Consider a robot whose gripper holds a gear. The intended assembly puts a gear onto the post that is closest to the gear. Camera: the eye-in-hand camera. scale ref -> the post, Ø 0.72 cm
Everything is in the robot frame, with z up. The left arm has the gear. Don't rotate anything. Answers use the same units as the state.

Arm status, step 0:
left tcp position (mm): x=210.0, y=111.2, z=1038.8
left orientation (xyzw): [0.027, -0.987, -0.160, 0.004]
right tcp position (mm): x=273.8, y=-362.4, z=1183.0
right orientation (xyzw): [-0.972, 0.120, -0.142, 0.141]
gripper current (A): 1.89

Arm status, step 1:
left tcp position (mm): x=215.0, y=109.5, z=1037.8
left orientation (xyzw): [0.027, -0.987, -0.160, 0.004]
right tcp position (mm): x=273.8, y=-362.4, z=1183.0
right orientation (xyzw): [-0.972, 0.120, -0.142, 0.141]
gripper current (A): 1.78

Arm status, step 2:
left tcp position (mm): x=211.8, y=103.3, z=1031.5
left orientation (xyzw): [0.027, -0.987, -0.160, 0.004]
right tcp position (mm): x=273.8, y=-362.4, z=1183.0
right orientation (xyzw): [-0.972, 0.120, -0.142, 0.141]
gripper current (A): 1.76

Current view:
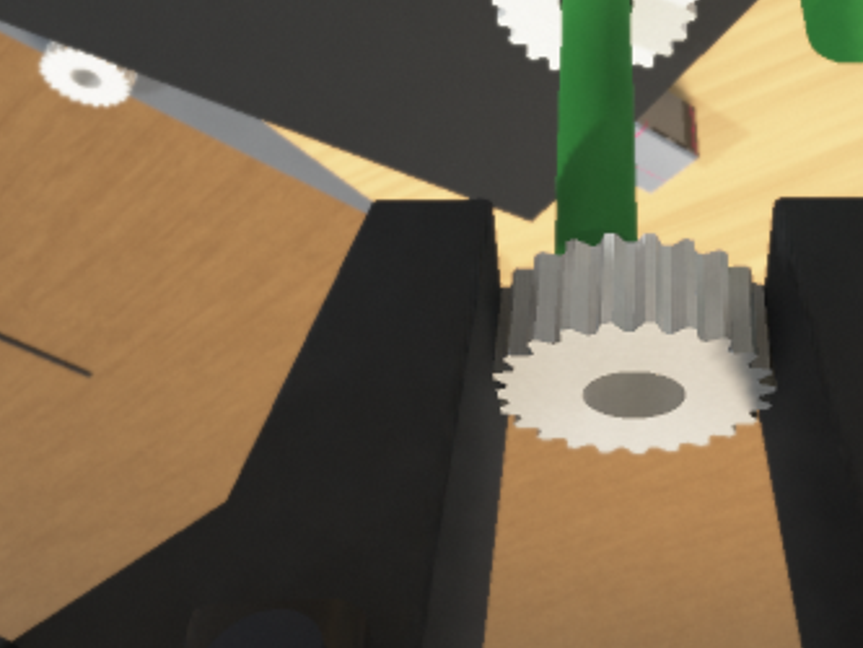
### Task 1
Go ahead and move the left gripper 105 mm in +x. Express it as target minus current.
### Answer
x=105.0, y=0.0, z=0.0

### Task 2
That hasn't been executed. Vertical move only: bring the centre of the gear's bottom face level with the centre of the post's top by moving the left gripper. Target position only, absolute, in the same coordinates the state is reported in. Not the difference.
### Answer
x=211.8, y=103.3, z=1024.5

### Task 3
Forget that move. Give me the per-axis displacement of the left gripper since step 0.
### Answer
x=1.8, y=-7.9, z=-7.3

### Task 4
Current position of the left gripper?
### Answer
x=211.8, y=103.3, z=1031.5
